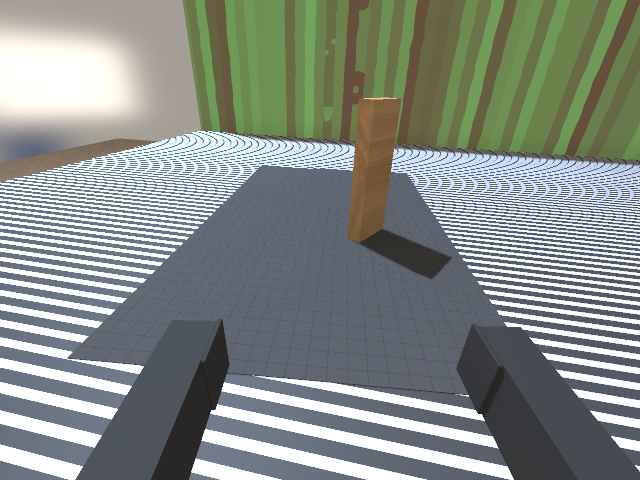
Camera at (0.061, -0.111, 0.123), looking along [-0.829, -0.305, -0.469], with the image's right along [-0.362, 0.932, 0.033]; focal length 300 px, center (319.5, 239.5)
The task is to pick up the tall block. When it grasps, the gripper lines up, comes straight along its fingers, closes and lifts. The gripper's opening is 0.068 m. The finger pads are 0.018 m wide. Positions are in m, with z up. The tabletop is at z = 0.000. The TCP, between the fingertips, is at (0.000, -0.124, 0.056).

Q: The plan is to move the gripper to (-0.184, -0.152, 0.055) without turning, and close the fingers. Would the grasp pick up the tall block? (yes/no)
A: yes

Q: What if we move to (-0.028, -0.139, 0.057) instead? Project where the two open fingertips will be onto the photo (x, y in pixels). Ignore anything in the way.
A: (239, 275) and (419, 279)

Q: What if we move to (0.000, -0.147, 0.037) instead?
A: (175, 361) and (375, 365)

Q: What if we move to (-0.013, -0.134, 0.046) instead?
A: (230, 329) and (424, 332)

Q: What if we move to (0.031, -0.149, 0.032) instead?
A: (82, 464) and (341, 466)
